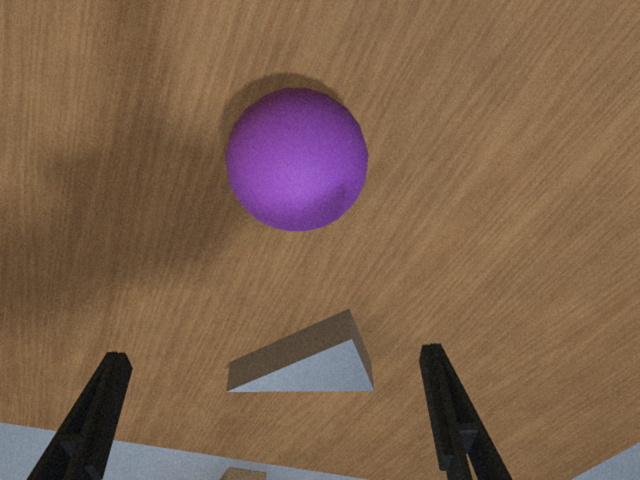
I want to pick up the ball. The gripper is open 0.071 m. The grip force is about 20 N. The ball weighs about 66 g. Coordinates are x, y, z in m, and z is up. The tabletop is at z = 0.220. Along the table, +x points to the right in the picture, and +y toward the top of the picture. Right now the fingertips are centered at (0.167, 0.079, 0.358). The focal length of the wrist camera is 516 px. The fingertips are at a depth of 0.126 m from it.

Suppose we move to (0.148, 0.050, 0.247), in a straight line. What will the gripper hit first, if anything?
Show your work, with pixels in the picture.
Path of the gripper's tip: (275, 355) to (245, 178)
Height above the table: 0.138 m to 0.027 m
After 0.089 m, a finger hits the ball at (341, 196).
Answer: The ball

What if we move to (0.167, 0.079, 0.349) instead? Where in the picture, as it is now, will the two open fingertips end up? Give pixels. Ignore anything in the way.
(138, 330) and (414, 323)

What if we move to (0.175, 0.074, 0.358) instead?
(164, 368) and (445, 361)
